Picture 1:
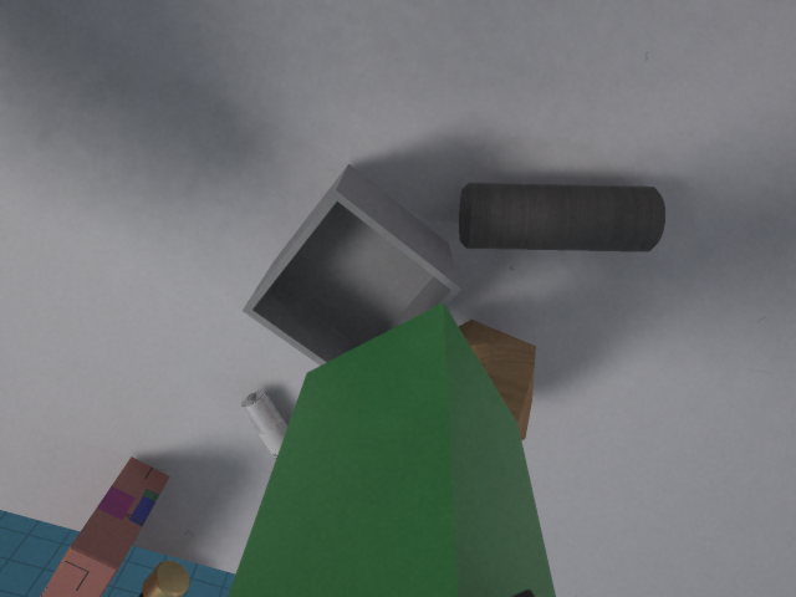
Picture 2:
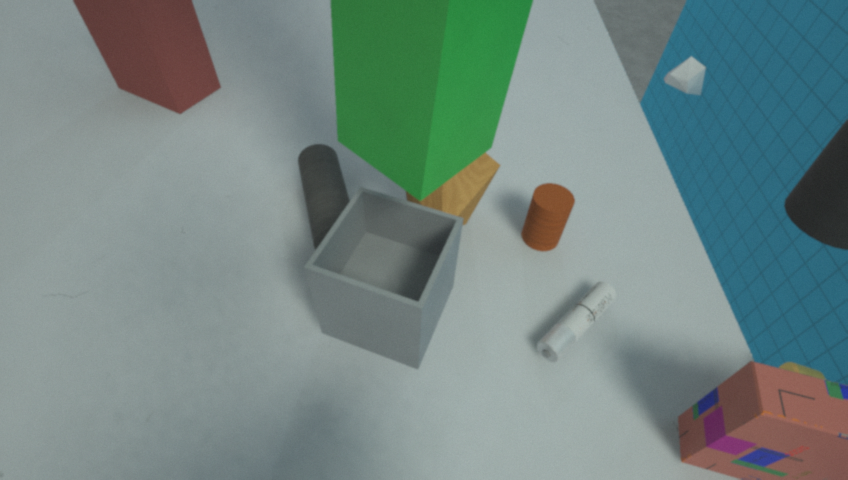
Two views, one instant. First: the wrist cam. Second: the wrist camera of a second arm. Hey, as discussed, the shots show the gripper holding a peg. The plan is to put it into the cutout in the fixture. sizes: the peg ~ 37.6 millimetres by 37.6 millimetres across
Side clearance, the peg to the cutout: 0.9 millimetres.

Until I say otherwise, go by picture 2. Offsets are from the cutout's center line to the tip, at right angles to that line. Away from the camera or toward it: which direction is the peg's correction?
Toward the camera.
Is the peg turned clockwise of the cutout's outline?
Yes.
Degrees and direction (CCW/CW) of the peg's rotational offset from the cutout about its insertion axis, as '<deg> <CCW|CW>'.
20 CW
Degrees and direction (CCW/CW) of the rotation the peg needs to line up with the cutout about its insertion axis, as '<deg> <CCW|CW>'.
20 CCW
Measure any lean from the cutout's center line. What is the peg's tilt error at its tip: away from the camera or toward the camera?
The tip is off by 2° away from the camera.
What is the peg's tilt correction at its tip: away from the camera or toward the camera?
The tip needs 2° toward the camera.
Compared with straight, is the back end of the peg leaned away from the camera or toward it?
Toward the camera
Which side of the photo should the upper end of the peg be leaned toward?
The left.
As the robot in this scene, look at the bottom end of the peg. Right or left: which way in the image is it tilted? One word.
left
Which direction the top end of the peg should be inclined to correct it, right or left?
It should be inclined to the left.
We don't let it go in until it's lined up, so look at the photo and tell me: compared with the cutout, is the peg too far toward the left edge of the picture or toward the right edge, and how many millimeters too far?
Toward the right edge, 10 mm
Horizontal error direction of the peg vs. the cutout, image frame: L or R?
R
